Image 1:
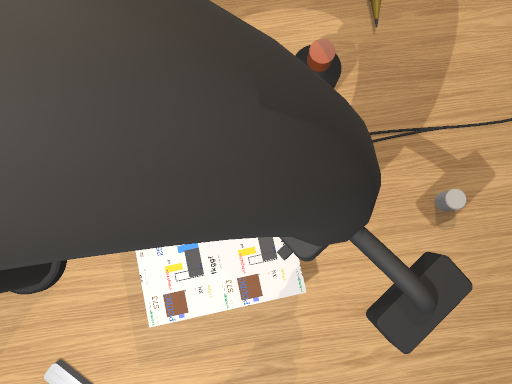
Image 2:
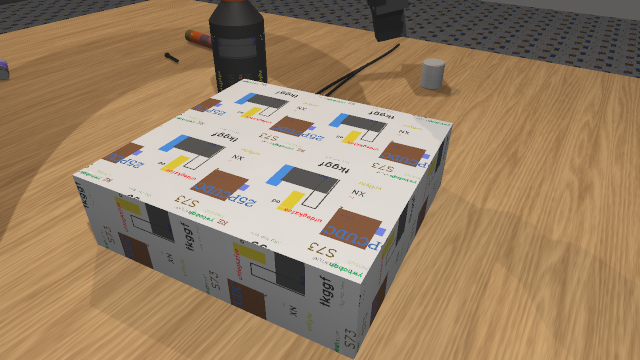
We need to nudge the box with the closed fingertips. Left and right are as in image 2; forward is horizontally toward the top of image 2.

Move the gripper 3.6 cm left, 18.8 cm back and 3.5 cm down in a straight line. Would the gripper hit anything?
No.
